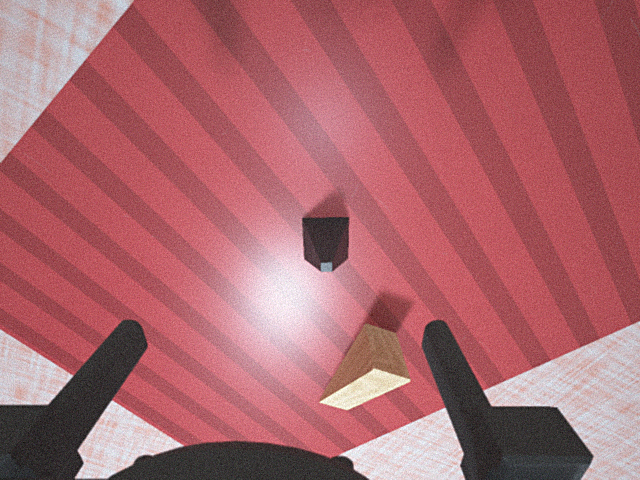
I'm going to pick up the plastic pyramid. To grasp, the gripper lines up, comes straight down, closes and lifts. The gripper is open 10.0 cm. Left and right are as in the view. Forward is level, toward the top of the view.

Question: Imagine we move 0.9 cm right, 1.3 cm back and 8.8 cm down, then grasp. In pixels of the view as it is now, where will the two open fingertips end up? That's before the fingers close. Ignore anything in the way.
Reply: (237, 251) and (393, 251)

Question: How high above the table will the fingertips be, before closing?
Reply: 2.4 cm

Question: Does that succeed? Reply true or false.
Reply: true

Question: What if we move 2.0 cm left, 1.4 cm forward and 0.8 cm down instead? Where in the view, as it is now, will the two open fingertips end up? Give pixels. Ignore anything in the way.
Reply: (93, 288) and (365, 288)

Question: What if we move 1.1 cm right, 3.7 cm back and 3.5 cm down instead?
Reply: (220, 341) and (412, 341)
